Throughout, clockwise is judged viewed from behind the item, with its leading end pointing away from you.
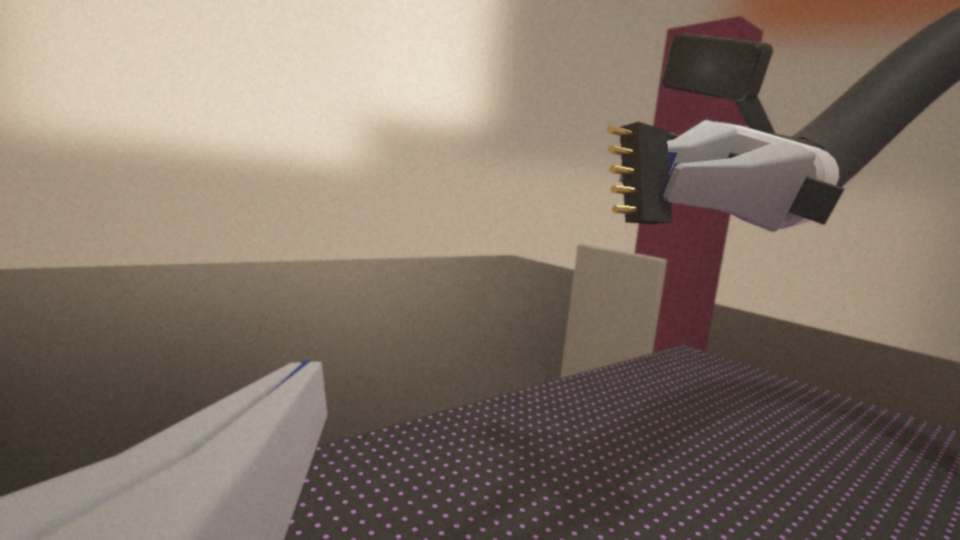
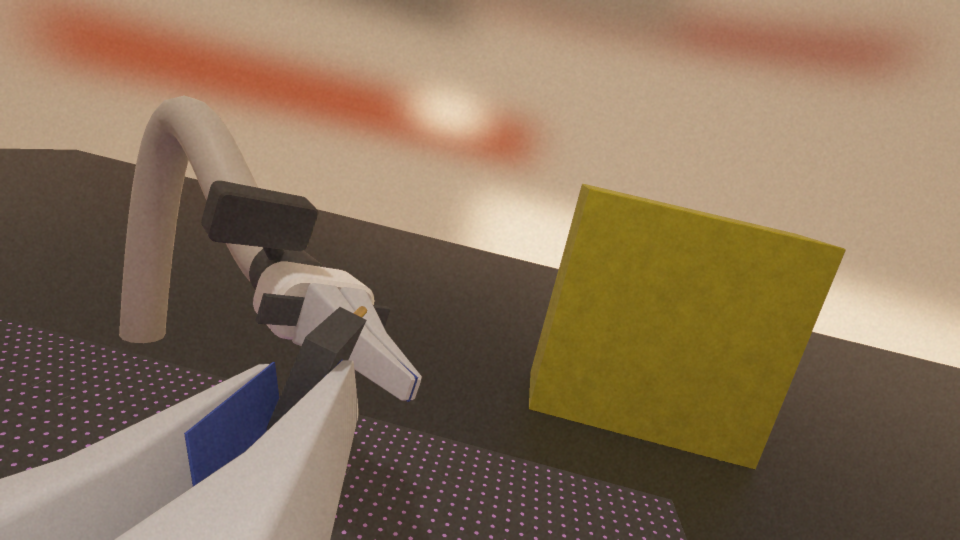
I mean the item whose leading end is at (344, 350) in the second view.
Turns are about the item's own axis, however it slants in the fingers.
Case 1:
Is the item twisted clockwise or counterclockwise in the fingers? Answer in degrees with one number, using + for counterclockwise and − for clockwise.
-30

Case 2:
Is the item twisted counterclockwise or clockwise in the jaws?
Clockwise
